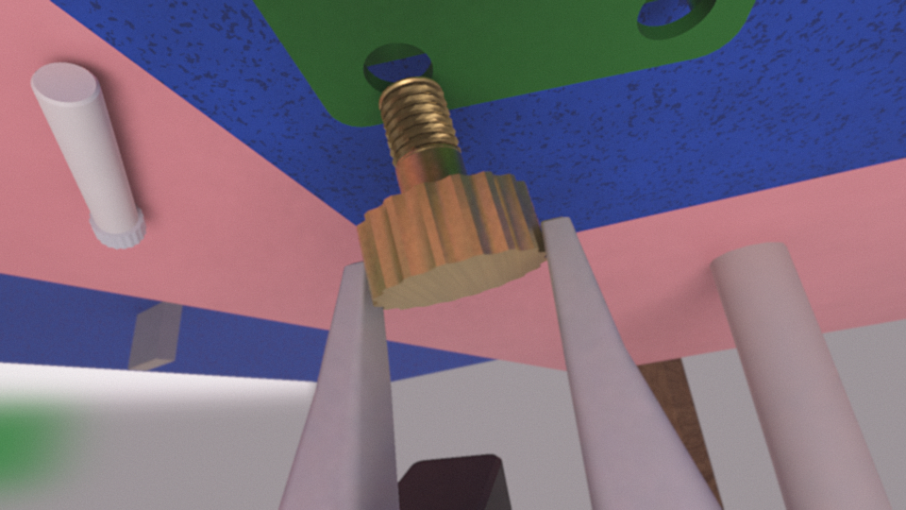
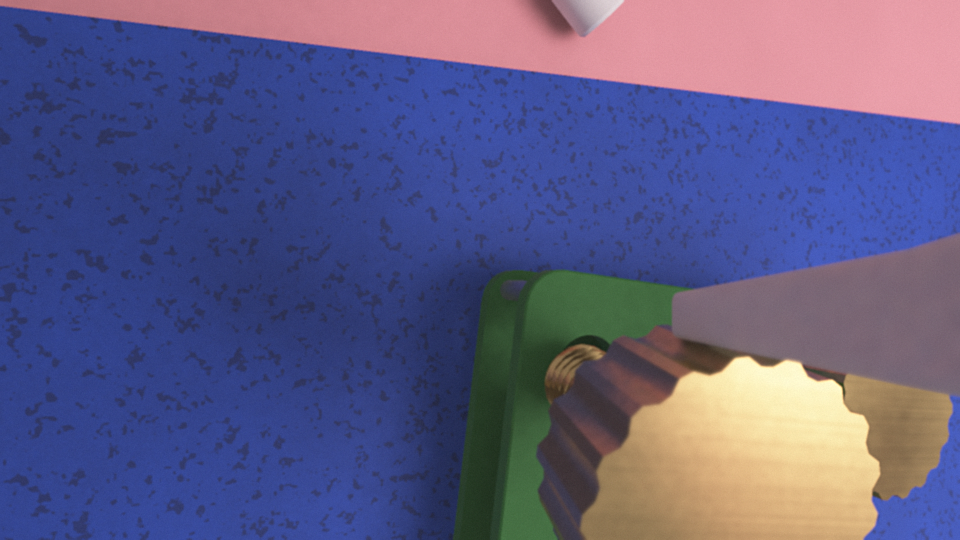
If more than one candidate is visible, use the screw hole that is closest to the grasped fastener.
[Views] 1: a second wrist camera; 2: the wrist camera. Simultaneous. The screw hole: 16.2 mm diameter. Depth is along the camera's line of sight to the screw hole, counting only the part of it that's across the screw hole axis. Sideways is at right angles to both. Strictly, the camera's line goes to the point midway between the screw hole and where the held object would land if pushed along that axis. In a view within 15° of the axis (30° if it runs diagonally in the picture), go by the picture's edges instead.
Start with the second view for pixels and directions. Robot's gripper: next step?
Swing the grasped fastener's rear end 10 degrees toward the top of the picture and 6 degrees further from the camera, pivoting on its tip. Shift the grasped fastener 2.3 mm toward the top of the picture and 4.2 mm further from the camera. Then slide it straight in.
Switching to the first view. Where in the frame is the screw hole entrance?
(398, 71)
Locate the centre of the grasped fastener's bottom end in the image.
(410, 97)
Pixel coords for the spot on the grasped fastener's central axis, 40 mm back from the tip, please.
(453, 252)
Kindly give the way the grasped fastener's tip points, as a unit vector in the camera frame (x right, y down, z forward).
[-0.26, -0.93, 0.26]
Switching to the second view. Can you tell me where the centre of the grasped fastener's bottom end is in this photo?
(579, 380)
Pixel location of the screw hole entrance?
(588, 371)
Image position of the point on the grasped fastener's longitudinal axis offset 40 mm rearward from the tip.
(701, 487)
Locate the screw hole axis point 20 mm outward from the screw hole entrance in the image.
(650, 393)
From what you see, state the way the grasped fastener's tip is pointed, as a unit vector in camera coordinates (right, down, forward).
[-0.19, -0.12, 0.97]
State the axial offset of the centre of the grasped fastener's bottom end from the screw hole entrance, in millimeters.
4.0 mm
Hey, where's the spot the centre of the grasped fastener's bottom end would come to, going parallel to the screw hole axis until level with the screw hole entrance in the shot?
(569, 376)
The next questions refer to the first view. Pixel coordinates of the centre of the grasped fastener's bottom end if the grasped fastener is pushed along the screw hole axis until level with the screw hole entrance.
(409, 84)
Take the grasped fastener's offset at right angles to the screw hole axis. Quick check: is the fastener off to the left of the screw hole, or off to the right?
It's off to the right.
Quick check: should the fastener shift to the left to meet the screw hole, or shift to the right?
It should shift to the left.
